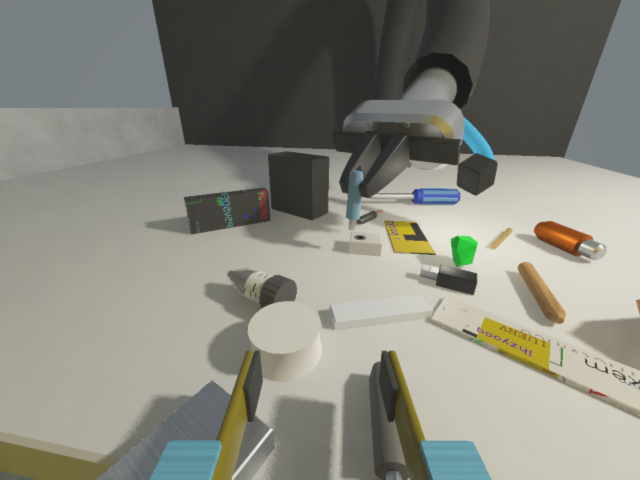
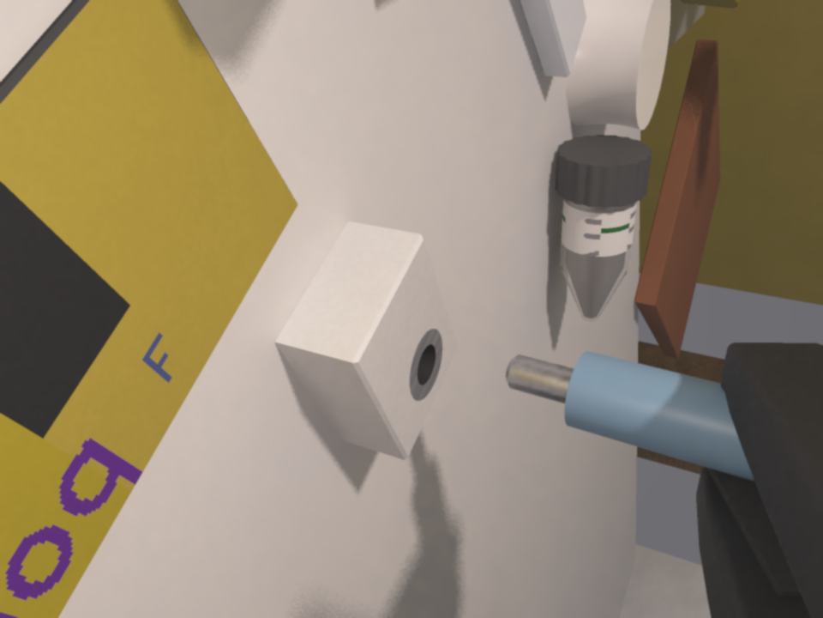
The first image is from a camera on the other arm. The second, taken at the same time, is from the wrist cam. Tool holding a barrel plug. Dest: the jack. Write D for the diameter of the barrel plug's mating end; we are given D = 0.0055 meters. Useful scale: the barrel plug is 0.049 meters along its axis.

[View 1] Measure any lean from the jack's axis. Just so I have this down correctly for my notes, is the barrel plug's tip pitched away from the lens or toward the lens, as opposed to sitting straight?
Toward

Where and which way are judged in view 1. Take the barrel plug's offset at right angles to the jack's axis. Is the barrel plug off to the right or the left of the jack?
It's off to the left.

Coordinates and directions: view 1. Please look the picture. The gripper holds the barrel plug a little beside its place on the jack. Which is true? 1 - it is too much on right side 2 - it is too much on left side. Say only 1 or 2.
2

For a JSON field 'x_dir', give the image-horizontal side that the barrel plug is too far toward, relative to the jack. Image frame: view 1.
left

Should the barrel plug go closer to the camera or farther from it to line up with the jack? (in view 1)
Farther

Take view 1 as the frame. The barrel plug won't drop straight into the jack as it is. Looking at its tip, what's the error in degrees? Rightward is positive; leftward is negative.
-2.3°

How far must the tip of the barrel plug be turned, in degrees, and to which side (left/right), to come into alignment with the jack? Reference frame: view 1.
2.3 degrees, right

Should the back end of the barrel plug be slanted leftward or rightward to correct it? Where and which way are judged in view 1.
It should be slanted leftward.
